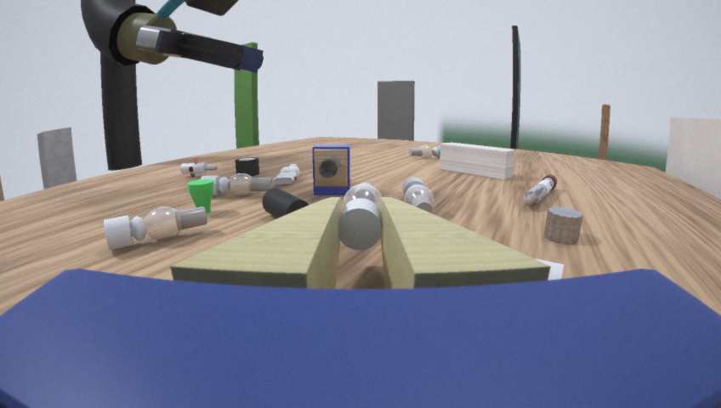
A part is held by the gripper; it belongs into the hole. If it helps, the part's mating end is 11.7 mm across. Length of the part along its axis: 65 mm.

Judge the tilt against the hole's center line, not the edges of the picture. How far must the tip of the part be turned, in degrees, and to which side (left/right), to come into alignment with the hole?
2 degrees, left

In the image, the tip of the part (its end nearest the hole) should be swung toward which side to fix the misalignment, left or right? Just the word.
left

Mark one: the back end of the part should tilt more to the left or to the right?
right

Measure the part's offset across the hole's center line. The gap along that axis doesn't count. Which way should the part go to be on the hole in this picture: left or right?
left

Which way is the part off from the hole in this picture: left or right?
right

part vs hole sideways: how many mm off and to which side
28.2 mm, right

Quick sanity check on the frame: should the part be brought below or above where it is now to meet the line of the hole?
Above

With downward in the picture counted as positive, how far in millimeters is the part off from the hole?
+2.2 mm
